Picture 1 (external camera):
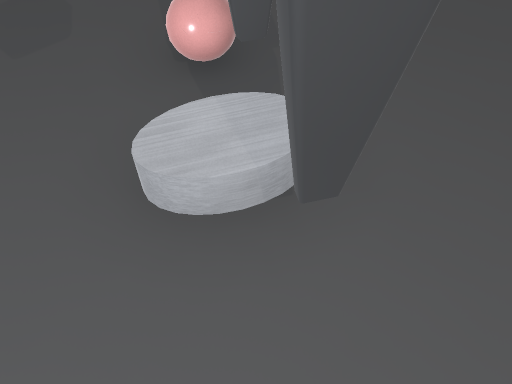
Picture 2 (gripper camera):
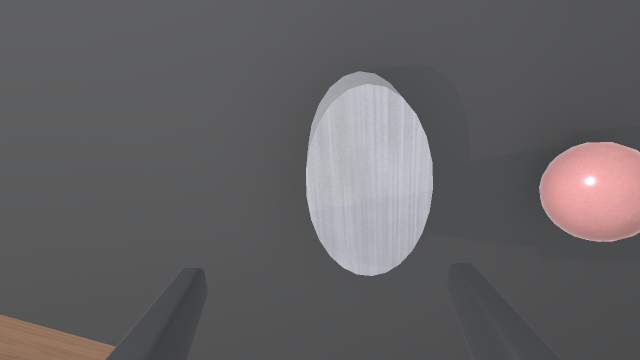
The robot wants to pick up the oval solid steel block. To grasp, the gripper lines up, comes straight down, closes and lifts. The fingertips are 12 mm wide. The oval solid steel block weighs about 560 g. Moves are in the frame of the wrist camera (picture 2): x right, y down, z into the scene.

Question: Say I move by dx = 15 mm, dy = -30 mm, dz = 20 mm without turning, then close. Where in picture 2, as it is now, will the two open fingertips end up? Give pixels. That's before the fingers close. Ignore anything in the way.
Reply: (262, 188) and (469, 183)

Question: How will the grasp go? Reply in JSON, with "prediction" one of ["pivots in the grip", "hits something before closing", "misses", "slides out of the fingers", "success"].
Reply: {"prediction": "success"}
